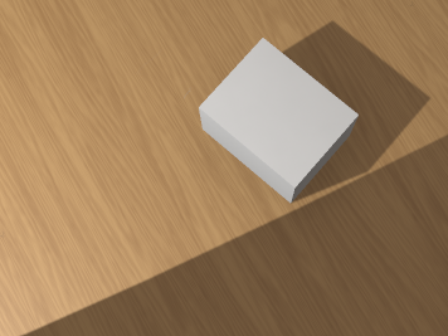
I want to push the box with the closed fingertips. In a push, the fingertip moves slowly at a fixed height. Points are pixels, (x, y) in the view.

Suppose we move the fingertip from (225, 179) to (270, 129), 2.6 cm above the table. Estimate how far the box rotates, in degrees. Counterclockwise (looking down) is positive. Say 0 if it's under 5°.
0
